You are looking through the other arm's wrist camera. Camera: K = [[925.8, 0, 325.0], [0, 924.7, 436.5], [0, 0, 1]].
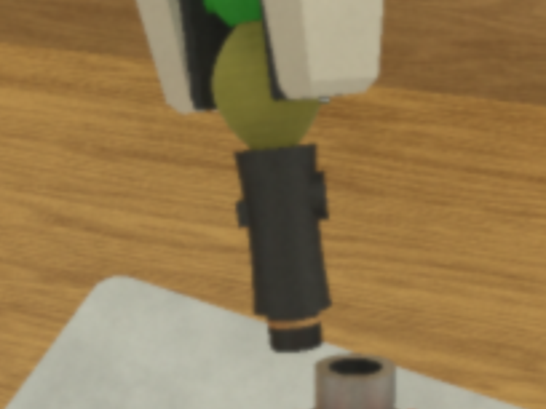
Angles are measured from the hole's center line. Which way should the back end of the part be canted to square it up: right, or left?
It should be canted right.
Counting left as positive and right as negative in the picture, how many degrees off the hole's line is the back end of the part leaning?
5°
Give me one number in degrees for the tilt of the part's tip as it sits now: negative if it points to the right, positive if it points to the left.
-5°
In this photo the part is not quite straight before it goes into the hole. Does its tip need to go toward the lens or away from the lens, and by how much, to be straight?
Away from the lens, 5°
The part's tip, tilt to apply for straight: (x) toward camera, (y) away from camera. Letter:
y
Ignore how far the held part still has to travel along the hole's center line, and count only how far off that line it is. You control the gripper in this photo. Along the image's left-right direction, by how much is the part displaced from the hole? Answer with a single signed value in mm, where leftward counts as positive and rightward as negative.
+9 mm
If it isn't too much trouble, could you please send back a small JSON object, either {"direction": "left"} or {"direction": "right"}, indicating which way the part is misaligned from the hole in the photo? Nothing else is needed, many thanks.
{"direction": "left"}
